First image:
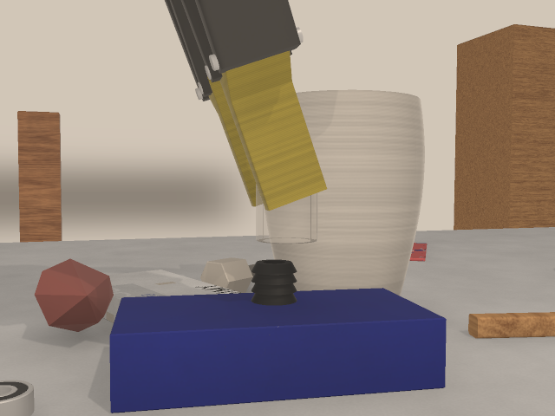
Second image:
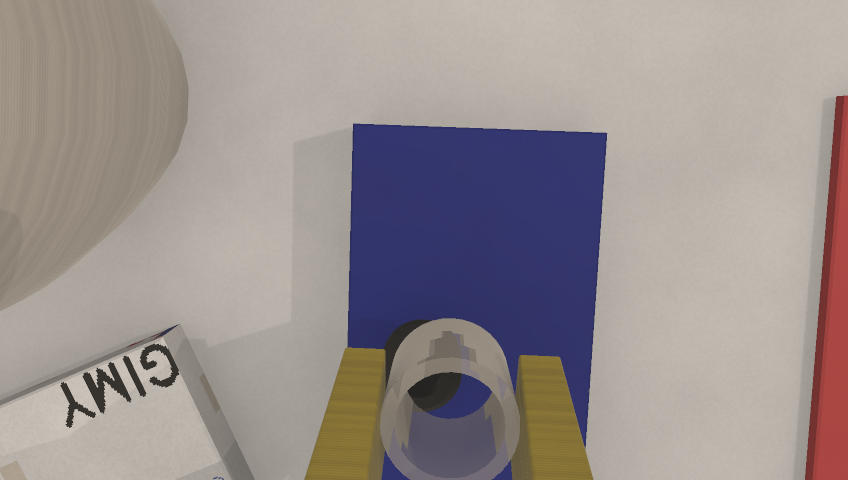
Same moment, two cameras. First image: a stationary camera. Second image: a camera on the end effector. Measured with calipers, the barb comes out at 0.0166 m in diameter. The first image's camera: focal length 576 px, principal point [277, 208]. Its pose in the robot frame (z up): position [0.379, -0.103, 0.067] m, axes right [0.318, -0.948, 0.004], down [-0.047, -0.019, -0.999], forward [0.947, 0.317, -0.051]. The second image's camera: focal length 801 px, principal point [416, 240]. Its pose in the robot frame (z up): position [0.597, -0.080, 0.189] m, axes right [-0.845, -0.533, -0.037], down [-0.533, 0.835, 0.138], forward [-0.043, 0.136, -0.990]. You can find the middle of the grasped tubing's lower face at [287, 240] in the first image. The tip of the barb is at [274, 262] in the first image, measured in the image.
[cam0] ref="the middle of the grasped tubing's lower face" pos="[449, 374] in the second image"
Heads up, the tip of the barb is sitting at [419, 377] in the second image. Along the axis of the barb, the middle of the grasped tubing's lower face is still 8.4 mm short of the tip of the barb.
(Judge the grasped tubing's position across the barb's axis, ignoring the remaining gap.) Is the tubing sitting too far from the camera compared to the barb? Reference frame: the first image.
No
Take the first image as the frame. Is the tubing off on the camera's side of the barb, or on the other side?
the camera's side
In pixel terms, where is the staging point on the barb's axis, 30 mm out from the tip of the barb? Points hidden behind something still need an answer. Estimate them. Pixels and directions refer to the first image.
[274, 179]
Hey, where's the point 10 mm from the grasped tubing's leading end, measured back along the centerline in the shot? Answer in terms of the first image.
[287, 212]
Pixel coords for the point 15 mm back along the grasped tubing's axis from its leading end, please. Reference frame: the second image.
[449, 402]
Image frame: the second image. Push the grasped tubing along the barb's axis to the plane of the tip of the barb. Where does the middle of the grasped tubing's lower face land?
[449, 361]
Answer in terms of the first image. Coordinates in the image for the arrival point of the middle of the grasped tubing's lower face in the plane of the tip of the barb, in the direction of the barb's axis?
[286, 264]
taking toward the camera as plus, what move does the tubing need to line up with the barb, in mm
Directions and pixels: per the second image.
-4 mm
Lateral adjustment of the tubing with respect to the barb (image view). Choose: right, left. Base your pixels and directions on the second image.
Left
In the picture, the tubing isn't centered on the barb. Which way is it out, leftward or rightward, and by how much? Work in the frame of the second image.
Rightward, 6 mm
